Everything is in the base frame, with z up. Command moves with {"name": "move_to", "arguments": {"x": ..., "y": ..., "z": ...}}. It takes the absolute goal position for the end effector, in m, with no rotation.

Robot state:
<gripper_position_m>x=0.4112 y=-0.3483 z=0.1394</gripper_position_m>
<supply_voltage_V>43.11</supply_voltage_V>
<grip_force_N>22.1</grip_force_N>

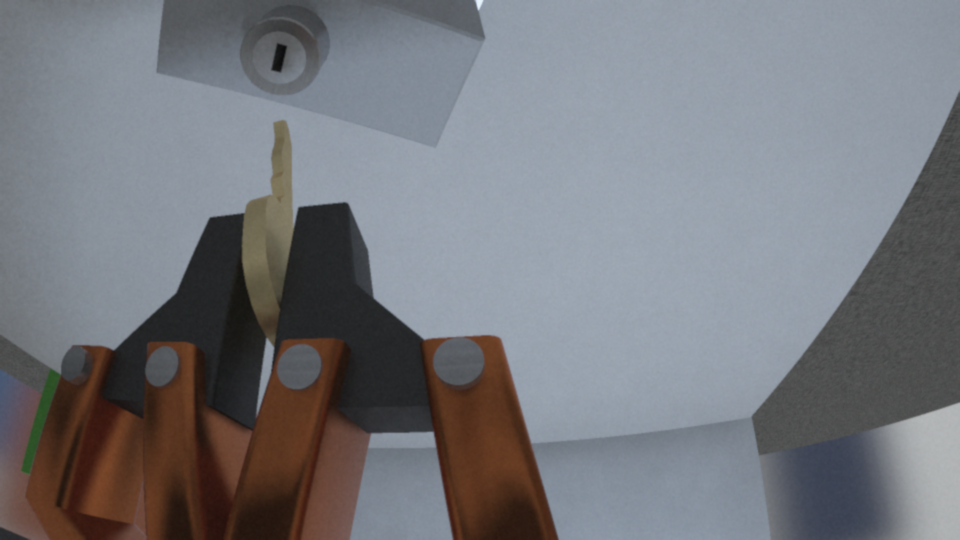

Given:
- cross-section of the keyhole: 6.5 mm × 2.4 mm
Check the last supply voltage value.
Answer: 43.11 V

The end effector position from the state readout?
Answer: x=0.4112 y=-0.3483 z=0.1394
